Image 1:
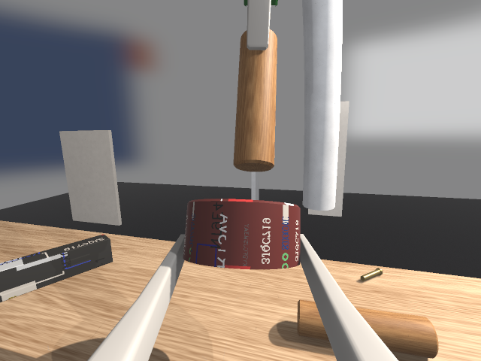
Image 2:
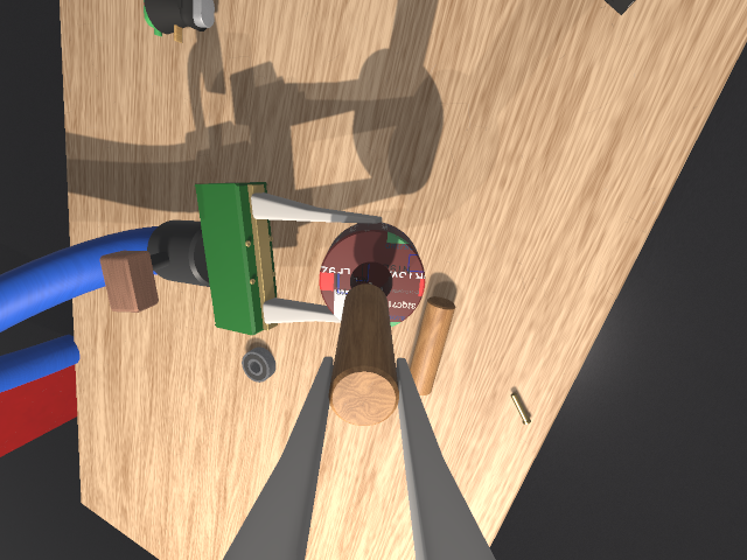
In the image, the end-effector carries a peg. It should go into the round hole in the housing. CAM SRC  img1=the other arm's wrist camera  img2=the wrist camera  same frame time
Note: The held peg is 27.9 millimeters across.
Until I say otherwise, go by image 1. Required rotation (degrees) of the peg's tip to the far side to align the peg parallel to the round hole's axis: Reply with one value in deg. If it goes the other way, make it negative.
1
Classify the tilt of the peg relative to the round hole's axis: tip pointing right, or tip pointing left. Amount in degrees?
0°
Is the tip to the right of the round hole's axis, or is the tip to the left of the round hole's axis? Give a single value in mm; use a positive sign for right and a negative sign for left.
5.9
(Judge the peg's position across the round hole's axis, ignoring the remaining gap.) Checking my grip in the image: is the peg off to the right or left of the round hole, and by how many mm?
Right, 5.9 mm
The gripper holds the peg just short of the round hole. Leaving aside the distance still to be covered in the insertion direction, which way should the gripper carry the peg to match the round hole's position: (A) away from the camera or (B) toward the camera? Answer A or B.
A
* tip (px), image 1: (253, 167)
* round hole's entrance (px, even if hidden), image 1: (243, 204)
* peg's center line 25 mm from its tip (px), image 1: (255, 133)
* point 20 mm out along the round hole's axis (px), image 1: (244, 175)
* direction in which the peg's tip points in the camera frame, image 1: [-0.05, 0.98, -0.19]
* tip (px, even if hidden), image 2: (366, 303)
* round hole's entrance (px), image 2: (371, 282)
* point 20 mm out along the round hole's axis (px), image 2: (371, 292)
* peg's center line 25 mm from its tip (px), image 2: (365, 319)
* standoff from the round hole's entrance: 25.1 mm
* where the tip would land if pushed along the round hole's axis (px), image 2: (366, 290)
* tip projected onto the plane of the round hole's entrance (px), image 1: (252, 204)
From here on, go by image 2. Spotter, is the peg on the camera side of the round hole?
No
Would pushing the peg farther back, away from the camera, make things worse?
Yes
